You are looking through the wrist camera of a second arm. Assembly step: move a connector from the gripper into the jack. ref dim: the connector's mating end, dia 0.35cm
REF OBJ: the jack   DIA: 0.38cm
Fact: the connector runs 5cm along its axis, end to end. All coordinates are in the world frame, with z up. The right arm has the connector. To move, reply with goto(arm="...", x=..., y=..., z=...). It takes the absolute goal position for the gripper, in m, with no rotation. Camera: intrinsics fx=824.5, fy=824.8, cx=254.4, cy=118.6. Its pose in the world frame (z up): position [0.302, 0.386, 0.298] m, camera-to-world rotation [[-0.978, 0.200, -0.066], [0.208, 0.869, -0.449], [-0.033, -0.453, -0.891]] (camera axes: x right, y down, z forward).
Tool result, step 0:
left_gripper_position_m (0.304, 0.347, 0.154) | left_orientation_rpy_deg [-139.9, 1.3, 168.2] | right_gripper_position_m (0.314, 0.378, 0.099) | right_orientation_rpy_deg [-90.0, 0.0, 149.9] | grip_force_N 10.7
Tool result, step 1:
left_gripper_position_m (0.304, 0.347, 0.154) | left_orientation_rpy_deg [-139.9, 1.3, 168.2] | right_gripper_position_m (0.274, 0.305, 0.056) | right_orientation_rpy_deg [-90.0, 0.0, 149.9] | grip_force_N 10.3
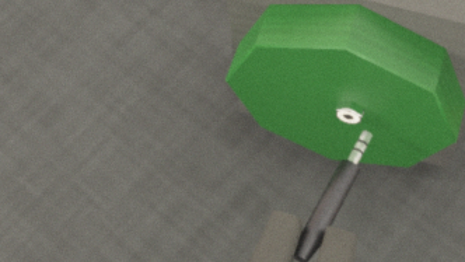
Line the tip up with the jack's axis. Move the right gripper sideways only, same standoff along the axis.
goto(arm="right", x=0.280, y=0.301, z=0.063)
